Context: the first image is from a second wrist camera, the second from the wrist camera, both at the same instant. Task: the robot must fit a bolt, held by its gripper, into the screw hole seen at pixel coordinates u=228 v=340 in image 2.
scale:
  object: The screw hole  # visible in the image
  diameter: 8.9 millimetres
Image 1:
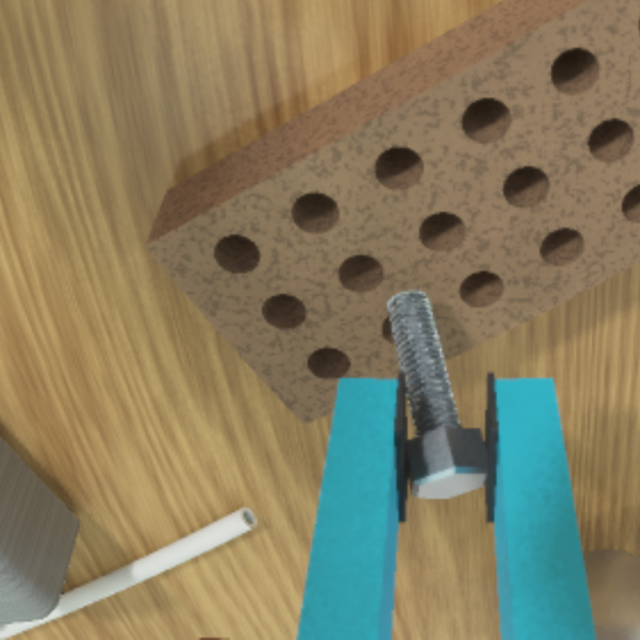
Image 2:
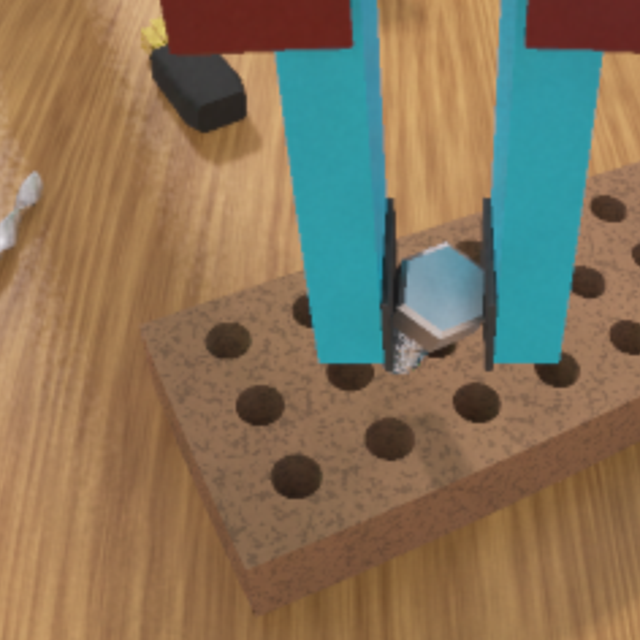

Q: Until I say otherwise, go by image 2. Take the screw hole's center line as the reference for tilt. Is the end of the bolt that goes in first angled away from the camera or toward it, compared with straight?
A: away
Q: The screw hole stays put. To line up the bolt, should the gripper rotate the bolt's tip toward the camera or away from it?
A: Rotate the tip 22° toward the camera.
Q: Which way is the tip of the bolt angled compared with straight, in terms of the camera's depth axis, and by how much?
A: Away from the camera, 22°
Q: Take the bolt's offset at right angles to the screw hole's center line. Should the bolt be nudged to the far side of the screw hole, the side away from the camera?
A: Yes
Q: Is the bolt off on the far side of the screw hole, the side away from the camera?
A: No
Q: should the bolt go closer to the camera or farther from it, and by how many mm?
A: farther from the camera, 9.4 mm
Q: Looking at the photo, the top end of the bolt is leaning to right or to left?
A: right
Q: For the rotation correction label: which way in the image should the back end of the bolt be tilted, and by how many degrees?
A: Left, 5°
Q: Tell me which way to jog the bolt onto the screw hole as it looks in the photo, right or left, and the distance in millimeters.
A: Left, 30.8 millimeters
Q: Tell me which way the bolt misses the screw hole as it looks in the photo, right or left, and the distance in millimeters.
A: Right, 30.8 millimeters
